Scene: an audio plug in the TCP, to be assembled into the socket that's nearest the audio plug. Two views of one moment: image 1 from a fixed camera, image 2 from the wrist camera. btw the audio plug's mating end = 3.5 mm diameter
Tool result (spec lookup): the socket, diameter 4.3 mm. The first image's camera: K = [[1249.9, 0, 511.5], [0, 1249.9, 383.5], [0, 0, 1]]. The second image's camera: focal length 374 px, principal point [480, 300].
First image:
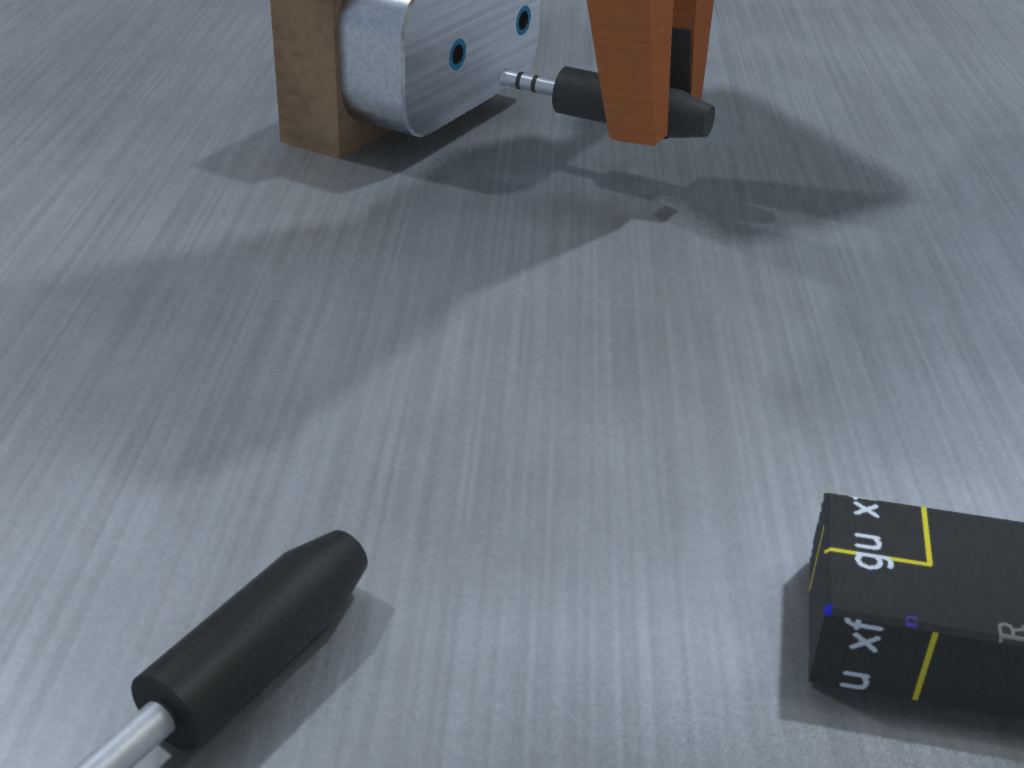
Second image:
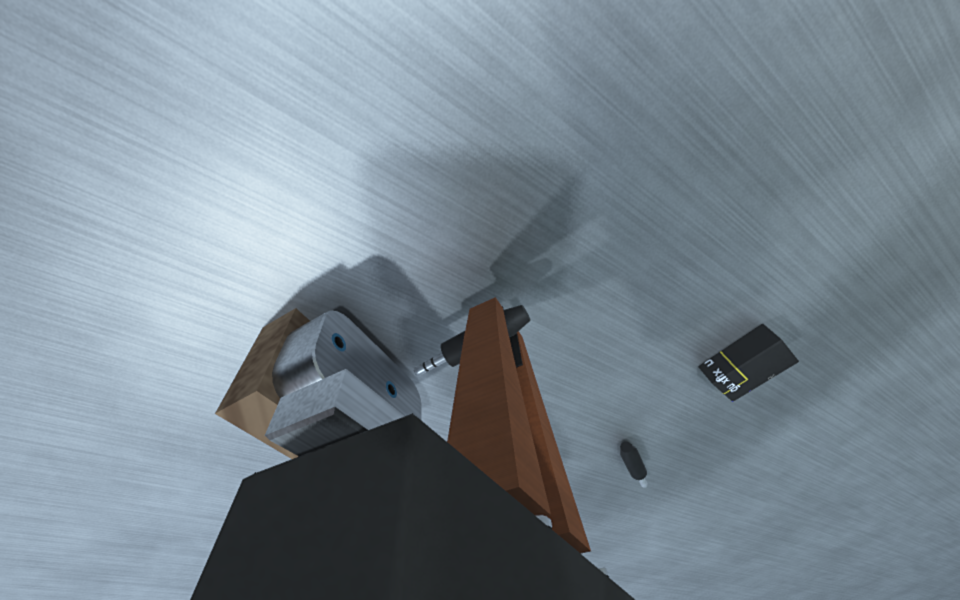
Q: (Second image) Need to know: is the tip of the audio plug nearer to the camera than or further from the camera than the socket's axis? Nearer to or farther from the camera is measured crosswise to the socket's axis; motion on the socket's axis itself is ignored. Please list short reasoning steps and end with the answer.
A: The second image: tip at [415, 372], socket at [391, 389]
The first image: tip at [500, 76], socket at [457, 54]
Let g be the gap along the axis, d the offset away from the second image's camera, and s the offset downward in the second image
s ≈ -1.6 mm
In the second image it looks 10.1 mm out along the axis: 0.88 g + 0.48 d = 10.1
In the first image it looks 2.2 mm across the axis (down is positive): 0.95 d - 0.31 s = 2.2
Solving: g = 10.5 mm, d = 1.8 mm
So: Further
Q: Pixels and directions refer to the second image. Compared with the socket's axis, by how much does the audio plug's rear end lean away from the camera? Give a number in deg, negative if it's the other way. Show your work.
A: If it were straight, the audio plug would be seen about 65° from end-on
It's seen about 64° from end-on
Its rear end leans 65 - 64 = 1° nearer to the camera, so its tip points further from the camera
So: -1
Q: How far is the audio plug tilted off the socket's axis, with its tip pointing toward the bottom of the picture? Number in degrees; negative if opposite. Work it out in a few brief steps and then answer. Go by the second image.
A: Tip at [415, 372]
30 mm back along its center line: [486, 333]
If it were straight, that would be at [488, 335]
The difference has a component of 2.5 px toward the top of the picture
At about 2.92 px/mm, that's 2.5 / 2.92 = 0.9 mm
Its rear end leans asin(0.9 / 30) = 2° that way, so its tip points toward the bottom of the picture
So: 2
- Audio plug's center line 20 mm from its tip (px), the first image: [589, 95]
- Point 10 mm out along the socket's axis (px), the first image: [499, 64]
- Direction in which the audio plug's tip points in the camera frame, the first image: [-0.88, -0.28, 0.37]
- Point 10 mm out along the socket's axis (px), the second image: [414, 378]
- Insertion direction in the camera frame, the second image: [-0.87, 0.46, 0.19]
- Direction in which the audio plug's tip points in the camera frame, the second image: [-0.85, 0.48, 0.22]
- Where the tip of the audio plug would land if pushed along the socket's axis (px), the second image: [391, 384]
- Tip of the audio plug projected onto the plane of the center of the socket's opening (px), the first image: [457, 65]
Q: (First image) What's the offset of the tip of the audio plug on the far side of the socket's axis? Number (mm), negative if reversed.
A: 1.0
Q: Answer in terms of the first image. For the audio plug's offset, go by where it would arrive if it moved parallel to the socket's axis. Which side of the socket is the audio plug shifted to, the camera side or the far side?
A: The far side, 1.0 mm.
